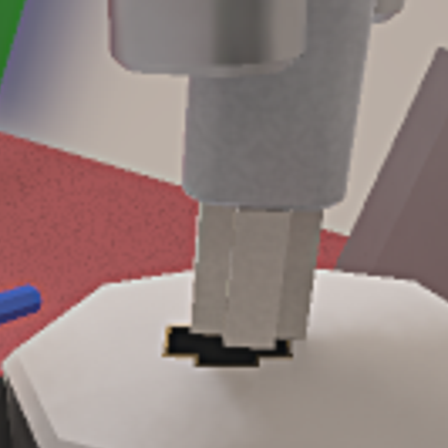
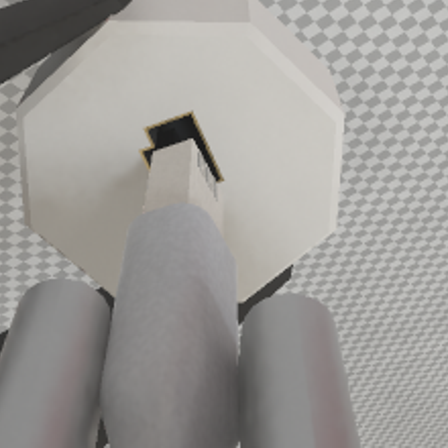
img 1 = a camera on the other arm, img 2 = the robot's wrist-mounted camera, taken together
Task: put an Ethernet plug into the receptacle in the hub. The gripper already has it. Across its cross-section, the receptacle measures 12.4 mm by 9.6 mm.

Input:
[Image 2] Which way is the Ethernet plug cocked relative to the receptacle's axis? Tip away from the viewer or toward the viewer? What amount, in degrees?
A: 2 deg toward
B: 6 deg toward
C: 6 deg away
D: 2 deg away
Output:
B
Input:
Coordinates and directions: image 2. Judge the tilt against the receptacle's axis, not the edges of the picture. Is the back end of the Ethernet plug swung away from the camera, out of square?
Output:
Yes
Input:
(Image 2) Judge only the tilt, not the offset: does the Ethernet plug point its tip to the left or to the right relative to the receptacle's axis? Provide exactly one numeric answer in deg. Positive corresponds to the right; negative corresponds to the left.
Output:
0
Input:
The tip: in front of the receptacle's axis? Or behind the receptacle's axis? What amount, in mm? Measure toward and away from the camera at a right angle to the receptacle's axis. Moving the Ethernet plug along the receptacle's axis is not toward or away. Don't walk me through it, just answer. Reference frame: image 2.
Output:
behind, 1.8 mm
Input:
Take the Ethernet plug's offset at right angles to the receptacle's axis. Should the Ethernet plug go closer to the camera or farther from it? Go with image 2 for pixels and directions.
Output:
Closer
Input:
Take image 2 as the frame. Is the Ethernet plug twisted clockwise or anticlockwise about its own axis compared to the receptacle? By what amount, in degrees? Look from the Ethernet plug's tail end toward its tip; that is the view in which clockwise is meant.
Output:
anticlockwise, 2 deg
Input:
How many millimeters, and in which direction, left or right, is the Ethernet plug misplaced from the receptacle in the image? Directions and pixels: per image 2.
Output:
0.9 mm, right
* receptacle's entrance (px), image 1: [226, 340]
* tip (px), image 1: [246, 323]
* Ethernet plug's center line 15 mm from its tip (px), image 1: [260, 188]
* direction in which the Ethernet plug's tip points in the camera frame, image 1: [-0.01, 0.88, 0.47]
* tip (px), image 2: [188, 172]
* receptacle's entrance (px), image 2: [184, 154]
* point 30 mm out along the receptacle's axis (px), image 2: [172, 300]
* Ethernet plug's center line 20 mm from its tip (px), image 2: [180, 278]
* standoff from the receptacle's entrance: 2.0 mm
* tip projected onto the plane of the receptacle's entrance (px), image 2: [189, 165]
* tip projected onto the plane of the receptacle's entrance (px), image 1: [245, 340]
